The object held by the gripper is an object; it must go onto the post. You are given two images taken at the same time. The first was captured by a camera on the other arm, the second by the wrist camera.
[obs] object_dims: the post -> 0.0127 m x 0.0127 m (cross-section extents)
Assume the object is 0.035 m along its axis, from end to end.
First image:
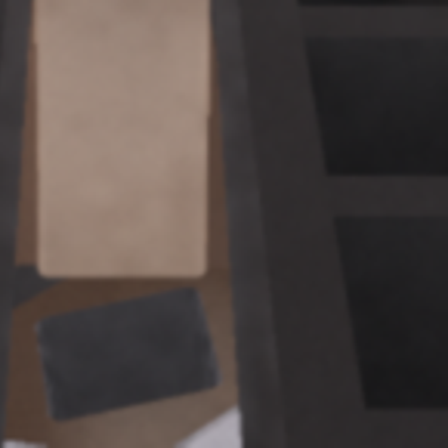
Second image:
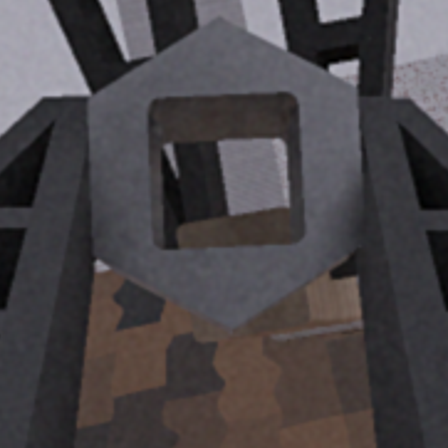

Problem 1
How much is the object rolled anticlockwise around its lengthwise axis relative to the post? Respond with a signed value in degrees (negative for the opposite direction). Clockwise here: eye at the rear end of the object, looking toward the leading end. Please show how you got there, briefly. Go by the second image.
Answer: Across its leading end, its midline runs from (113, 208) to (337, 198)
Matched to the post, that would run from (115, 222) to (336, 184)
So it's rolled about 7° clockwise
=> -7
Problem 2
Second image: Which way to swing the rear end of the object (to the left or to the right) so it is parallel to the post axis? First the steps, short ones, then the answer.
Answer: Leading end at (225, 203)
30 mm back along its center line: (225, 175)
If it were straight, that would be at (173, 184)
The difference has a component of 51.9 px to the right
At about 11.16 px/mm, that's 51.9 / 11.16 = 4.7 mm
Its rear end leans asin(4.7 / 30) = 9° that way, so its leading end points to the left
=> Left
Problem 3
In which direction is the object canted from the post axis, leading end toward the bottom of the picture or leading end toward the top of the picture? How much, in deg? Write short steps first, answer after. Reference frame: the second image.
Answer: Leading end at (225, 203)
30 mm back along its center line: (225, 175)
If it were straight, that would be at (173, 184)
The difference has a component of 8.5 px toward the top of the picture
At about 11.33 px/mm, that's 8.5 / 11.33 = 0.8 mm
Its rear end leans asin(0.8 / 30) = 2° that way, so its leading end points toward the bottom of the picture
=> Down, 2°
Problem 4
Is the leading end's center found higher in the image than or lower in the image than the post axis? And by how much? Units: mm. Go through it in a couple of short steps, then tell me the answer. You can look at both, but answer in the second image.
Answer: Leading end at (225, 203), post at (243, 274)
Gap along the axis ≈ 6.0 mm
Pushed straight on, it lands at (234, 206)
Its miss has a component of 67.9 px toward the top of the picture
Scale that way ≈ 9.44 px/mm
Offset = 67.9 / 9.44 = 7.2 mm
=> Higher, 7.2 mm
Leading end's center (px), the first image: (126, 351)
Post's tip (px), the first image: (122, 228)
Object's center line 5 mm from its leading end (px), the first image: (136, 406)
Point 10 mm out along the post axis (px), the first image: (122, 337)
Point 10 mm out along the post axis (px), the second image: (228, 272)
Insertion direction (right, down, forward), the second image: [0.16, 0.15, 0.97]
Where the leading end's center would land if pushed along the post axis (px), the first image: (126, 283)
